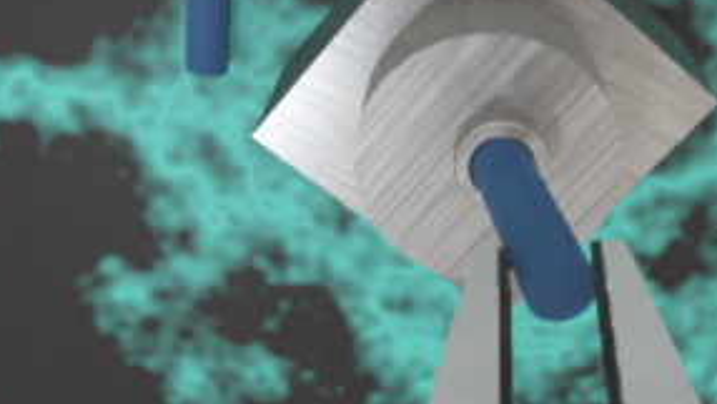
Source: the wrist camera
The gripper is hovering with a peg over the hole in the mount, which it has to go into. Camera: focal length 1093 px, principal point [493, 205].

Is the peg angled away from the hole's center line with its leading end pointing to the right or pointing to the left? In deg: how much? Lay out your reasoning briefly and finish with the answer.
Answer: Leading end at [501, 165]
30 mm back along its center line: [537, 240]
If it were straight, that would be at [508, 244]
The difference has a component of 29.1 px to the right
At about 6.57 px/mm, that's 29.1 / 6.57 = 4.4 mm
Its rear end leans asin(4.4 / 30) = 8° that way, so its leading end points to the left
=> 8° left
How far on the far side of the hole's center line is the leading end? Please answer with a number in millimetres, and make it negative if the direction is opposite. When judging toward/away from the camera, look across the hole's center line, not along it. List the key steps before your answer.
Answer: Leading end at [501, 165], hole at [502, 167]
Gap along the axis ≈ 13.0 mm
Pushed straight in, it lands at [499, 138]
Its miss has a component of 29.8 px nearer to the camera
Scale that way ≈ 4.89 px/mm
Offset = 29.8 / 4.89 = 6.1 mm
=> -6.1
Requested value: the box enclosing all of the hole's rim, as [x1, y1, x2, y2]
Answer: [467, 136, 535, 198]
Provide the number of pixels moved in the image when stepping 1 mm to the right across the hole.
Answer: 5.3
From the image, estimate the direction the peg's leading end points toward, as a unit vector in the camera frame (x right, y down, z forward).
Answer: [-0.18, -0.41, 0.89]
